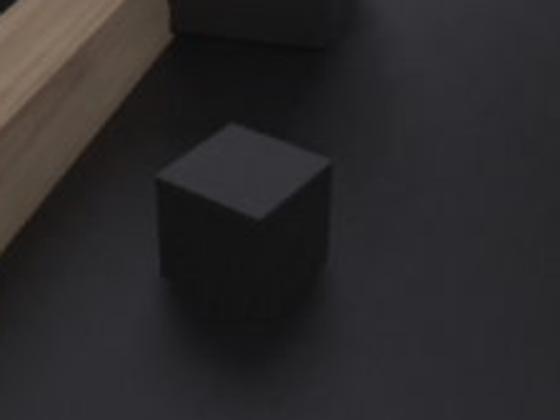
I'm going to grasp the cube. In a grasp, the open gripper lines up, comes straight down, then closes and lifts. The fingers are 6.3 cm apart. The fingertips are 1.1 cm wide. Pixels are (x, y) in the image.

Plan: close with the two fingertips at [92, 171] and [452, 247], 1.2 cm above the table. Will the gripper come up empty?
No
